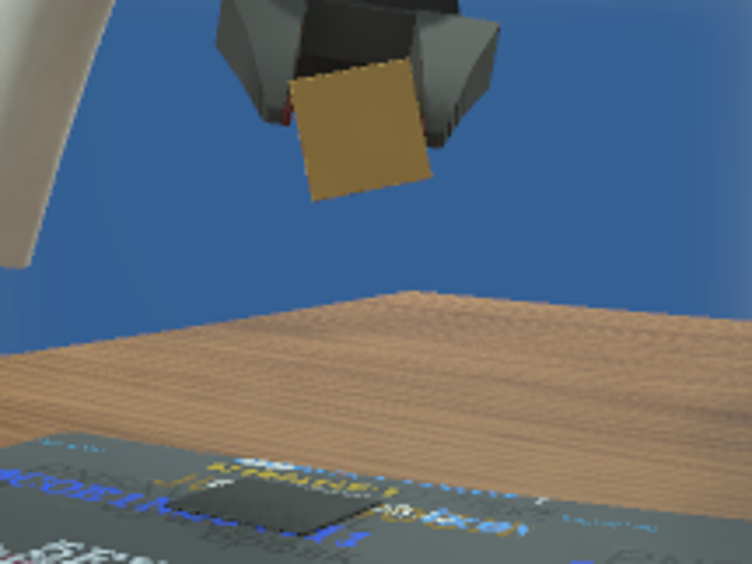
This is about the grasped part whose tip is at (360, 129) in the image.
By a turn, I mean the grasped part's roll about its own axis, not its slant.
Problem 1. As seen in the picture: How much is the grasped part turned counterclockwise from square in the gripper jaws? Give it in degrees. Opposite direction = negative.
19.7
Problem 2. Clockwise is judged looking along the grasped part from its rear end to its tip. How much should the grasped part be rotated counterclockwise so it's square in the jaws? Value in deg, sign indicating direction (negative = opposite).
19.7
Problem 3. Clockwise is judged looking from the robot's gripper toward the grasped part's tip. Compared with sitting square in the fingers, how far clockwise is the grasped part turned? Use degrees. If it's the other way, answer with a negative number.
19.7
